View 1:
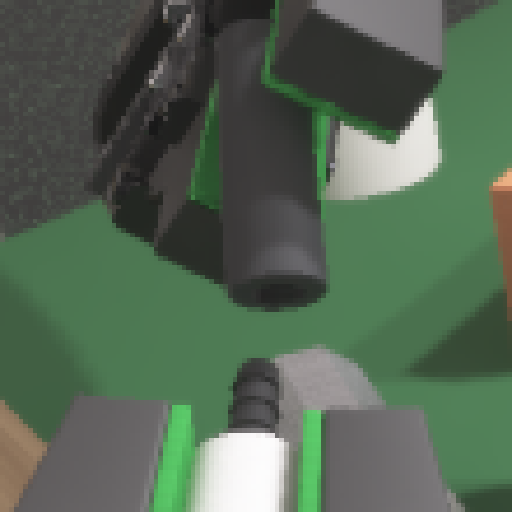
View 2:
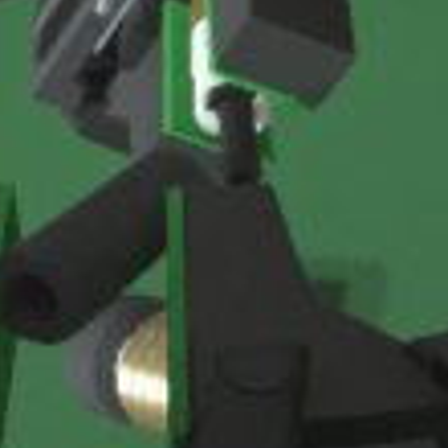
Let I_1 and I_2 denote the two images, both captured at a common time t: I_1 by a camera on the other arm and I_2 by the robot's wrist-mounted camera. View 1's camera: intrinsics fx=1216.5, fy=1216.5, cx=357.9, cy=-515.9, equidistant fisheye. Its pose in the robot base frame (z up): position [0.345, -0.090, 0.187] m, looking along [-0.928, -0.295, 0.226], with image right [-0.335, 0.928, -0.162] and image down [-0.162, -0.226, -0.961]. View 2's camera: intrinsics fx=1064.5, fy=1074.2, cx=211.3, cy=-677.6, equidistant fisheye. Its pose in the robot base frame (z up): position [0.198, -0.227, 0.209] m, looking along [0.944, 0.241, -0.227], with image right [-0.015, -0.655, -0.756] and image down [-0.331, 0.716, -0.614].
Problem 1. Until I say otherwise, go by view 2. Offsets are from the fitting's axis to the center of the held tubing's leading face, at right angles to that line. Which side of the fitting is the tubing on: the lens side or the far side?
the lens side
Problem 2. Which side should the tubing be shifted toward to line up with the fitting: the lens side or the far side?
the far side
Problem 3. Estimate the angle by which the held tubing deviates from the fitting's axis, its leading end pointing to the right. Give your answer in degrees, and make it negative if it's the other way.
+22
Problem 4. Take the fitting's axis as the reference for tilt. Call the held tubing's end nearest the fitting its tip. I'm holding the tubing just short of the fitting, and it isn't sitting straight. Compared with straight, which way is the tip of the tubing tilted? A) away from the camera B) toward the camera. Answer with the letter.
A
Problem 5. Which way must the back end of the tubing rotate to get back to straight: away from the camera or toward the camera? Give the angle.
Away from the camera, 22°
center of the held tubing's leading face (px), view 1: [277, 294]
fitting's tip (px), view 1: [259, 371]
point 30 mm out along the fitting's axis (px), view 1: [278, 203]
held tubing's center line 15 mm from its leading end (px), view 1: [267, 158]
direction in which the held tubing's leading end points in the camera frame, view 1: [0.11, 0.49, -0.86]
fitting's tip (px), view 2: [241, 181]
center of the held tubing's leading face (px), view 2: [171, 187]
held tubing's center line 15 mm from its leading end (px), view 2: [108, 239]
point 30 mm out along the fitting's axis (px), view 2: [262, 390]
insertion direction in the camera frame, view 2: [-0.04, 0.04, 1.00]
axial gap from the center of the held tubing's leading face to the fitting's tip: 2.9 mm
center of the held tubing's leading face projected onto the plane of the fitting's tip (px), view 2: [171, 170]
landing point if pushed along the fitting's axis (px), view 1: [275, 313]
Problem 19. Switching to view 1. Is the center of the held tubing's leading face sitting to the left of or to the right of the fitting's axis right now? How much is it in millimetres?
0.9 mm right
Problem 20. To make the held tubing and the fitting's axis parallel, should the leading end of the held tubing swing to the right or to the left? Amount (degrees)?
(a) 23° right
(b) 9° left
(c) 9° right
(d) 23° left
b
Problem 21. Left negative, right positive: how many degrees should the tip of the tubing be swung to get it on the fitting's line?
-9°
